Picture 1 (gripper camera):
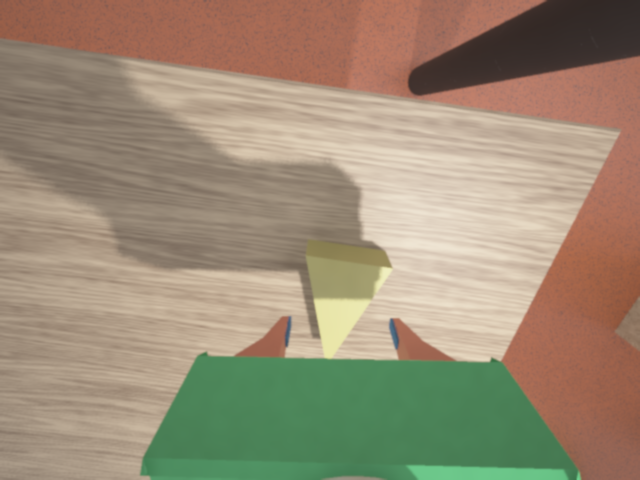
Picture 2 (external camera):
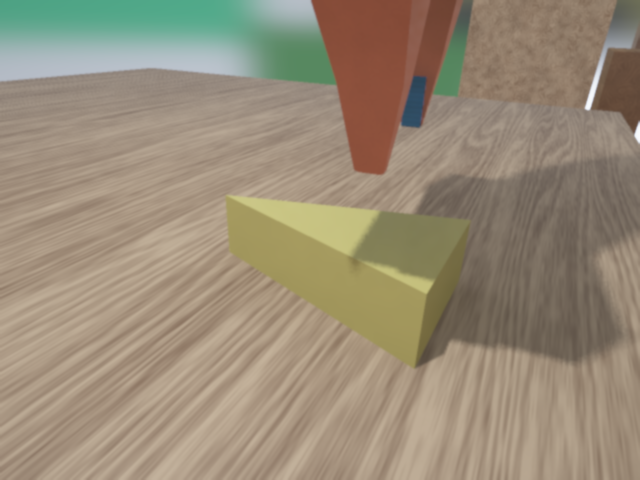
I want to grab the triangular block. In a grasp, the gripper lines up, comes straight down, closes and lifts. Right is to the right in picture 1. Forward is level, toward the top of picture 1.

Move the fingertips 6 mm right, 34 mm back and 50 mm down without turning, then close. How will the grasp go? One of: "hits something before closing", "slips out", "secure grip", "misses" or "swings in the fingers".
secure grip
